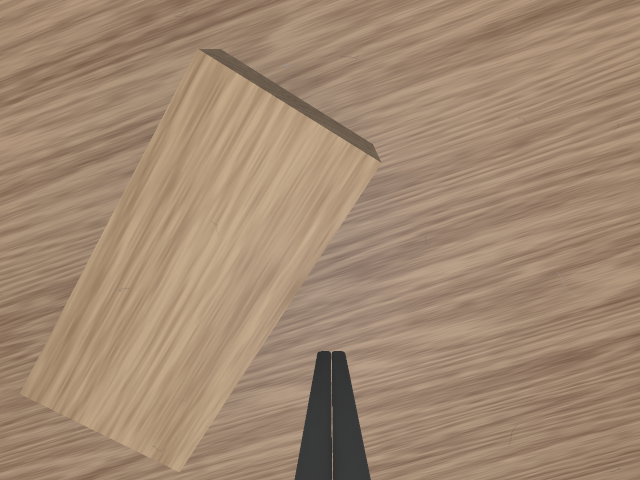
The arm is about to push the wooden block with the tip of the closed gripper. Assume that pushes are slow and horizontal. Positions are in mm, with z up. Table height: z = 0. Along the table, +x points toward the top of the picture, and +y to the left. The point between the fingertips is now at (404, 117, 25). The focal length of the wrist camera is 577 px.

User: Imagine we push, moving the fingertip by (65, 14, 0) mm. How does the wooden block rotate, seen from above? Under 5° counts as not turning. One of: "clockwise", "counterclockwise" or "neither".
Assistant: counterclockwise
